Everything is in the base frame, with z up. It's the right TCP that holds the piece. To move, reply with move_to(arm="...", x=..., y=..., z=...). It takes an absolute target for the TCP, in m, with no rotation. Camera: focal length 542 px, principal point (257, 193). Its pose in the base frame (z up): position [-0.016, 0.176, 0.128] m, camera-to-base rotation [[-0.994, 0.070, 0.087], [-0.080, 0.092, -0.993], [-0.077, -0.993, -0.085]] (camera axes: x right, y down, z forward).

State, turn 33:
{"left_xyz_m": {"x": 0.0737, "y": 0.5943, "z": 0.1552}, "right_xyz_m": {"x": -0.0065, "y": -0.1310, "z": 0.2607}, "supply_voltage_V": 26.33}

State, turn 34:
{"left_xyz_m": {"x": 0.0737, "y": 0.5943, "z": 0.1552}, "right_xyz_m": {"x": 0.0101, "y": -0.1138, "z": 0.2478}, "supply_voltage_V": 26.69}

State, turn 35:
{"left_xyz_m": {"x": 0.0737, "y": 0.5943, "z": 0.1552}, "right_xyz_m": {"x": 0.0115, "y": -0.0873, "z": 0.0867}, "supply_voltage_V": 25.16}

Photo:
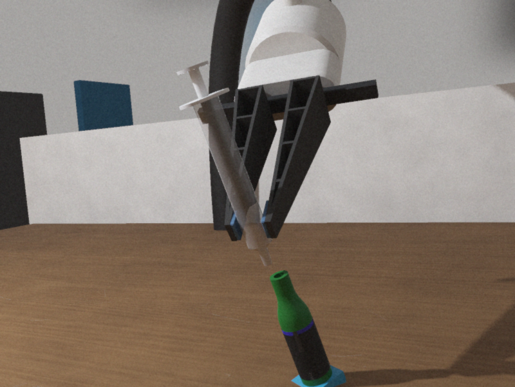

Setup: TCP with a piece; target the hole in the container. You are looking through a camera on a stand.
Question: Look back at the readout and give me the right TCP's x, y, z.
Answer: {"x": 0.0115, "y": -0.0873, "z": 0.0867}
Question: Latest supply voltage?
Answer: 25.16 V
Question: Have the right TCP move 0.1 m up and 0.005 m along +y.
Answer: move_to(arm="right", x=0.0115, y=-0.0823, z=0.1867)
